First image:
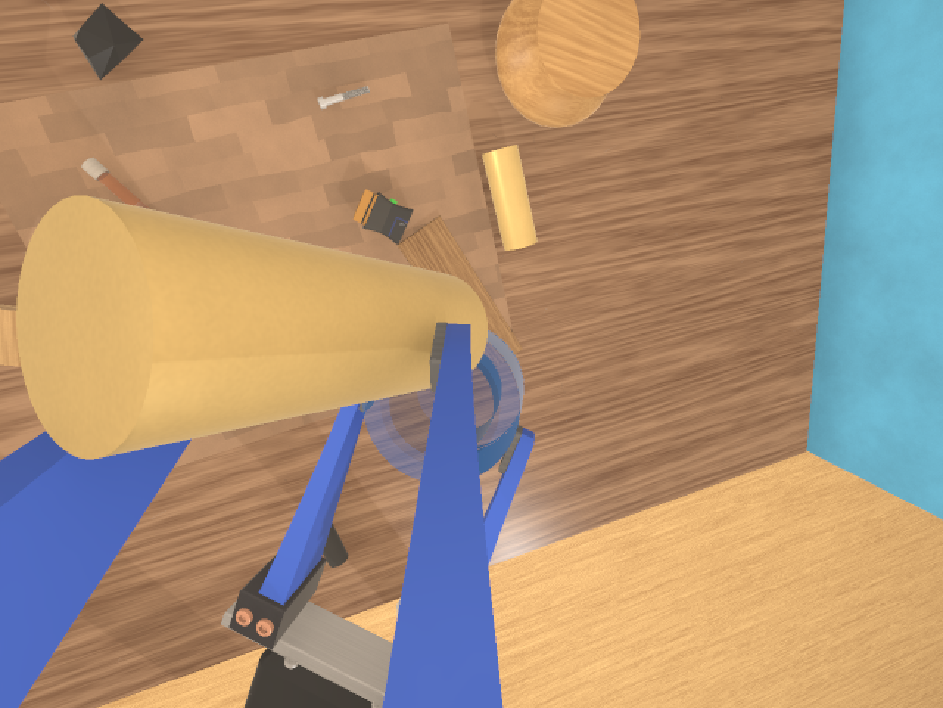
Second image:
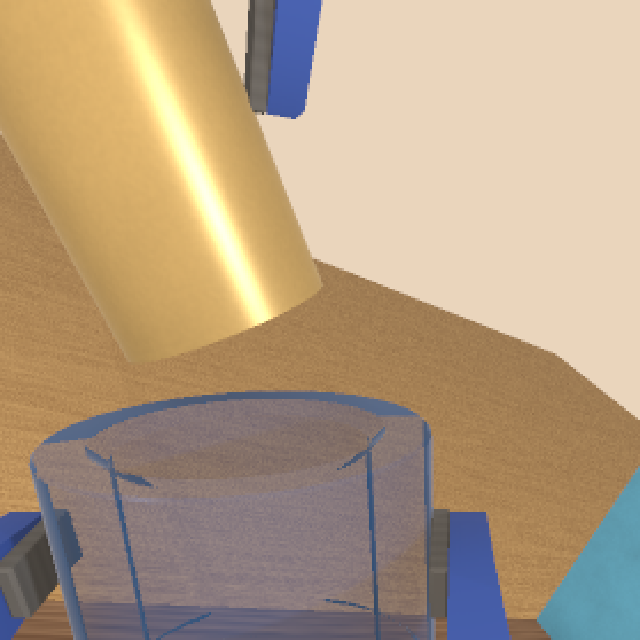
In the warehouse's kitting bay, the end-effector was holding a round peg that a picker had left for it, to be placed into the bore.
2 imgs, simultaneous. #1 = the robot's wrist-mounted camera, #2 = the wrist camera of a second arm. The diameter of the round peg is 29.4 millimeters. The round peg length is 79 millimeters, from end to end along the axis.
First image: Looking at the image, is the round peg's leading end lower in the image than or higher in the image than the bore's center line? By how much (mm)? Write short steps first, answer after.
Tip at (437, 329), bore at (439, 405)
Gap along the axis ≈ 10.4 mm
Pushed straight in, it lands at (444, 329)
Its miss has a component of 76.6 px toward the top of the picture
Scale that way ≈ 3.49 px/mm
Offset = 76.6 / 3.49 = 21.9 mm
Answer: 21.9 mm higher

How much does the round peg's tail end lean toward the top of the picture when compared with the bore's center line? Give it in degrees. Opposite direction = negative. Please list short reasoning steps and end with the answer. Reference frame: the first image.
Tip at (437, 329)
50 mm back along its center line: (283, 329)
If it were straight, that would be at (369, 336)
The difference has a component of 5.8 px toward the top of the picture
At about 6.2 px/mm, that's 5.8 / 6.2 = 0.9 mm
Its tail end leans asin(0.9 / 50) = 1° that way, so its tip points toward the bottom of the picture
Answer: 1

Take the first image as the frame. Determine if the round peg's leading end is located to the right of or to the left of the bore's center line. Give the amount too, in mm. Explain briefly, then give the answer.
Tip at (437, 329), bore at (439, 405)
Gap along the axis ≈ 10.4 mm
Pushed straight in, it lands at (444, 329)
Its miss has a component of 6.0 px right
Scale that way ≈ 3.43 px/mm
Offset = 6.0 / 3.43 = 1.7 mm
Answer: 1.7 mm right

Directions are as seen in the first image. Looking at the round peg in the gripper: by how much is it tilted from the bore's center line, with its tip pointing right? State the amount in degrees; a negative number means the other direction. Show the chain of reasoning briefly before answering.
Tip at (437, 329)
50 mm back along its center line: (283, 329)
If it were straight, that would be at (369, 336)
The difference has a component of 93.5 px left
At about 5.86 px/mm, that's 93.5 / 5.86 = 16.0 mm
Its tail end leans asin(16.0 / 50) = 19° that way, so its tip points right
Answer: 19
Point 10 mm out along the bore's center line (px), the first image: (431, 412)
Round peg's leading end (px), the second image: (226, 320)
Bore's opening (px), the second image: (242, 432)
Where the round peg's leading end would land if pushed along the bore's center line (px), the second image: (235, 393)
